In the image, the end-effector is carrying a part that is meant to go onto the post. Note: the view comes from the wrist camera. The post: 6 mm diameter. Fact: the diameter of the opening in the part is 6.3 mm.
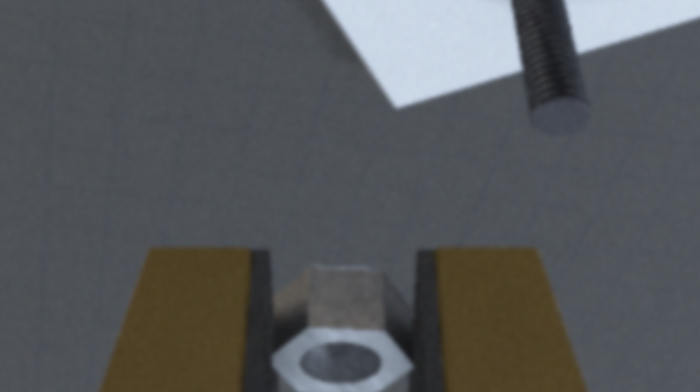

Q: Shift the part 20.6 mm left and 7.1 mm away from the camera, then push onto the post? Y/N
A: No. That move goes the wrong way. Move the part 20.6 mm right and 7.1 mm away from the camera. Then guide it straight on.
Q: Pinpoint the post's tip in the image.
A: (560, 118)
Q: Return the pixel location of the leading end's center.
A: (341, 299)
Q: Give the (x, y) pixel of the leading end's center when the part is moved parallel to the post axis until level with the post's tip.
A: (341, 87)
